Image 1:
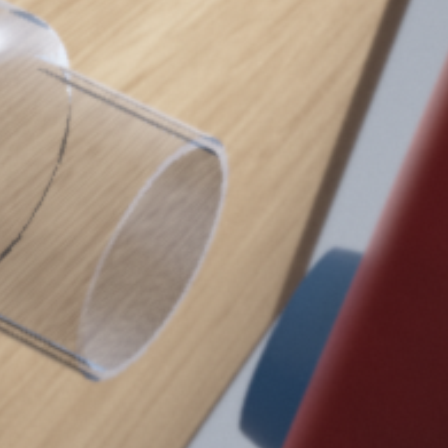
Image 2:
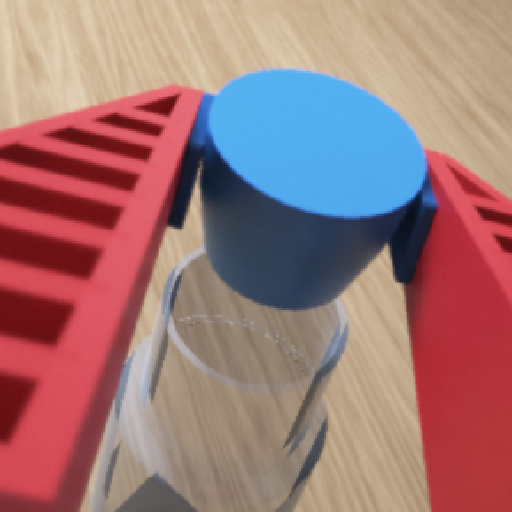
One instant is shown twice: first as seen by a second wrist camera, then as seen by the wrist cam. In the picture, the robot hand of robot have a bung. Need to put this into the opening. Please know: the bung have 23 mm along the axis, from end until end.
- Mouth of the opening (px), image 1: (157, 260)
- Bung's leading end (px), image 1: (293, 340)
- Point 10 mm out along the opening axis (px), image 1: (229, 295)
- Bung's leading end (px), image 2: (279, 248)
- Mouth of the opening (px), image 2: (256, 310)
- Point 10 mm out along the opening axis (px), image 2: (270, 271)
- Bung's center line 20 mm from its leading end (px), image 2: (313, 151)
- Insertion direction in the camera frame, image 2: [-0.26, 0.79, 0.56]
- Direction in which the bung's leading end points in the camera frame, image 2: [-0.26, 0.79, 0.56]
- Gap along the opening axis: 20.5 mm
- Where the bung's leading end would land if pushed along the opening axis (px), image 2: (250, 331)
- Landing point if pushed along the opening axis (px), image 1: (140, 264)
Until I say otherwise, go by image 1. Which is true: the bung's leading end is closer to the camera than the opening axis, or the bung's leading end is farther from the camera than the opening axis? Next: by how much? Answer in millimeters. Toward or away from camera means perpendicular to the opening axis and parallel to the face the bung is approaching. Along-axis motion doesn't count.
Closer, 4.7 mm
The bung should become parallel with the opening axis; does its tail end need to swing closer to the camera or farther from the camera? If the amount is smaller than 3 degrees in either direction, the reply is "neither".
neither
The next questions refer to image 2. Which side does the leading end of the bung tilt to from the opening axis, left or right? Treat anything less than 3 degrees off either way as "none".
none
